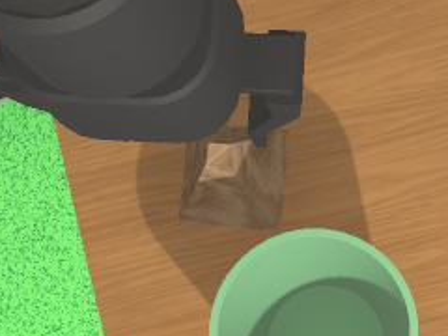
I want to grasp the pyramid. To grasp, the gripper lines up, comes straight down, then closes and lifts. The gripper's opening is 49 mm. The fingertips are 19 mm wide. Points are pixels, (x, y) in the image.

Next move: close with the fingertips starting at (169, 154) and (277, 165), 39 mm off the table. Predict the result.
It's held firmly, and lifts cleanly.
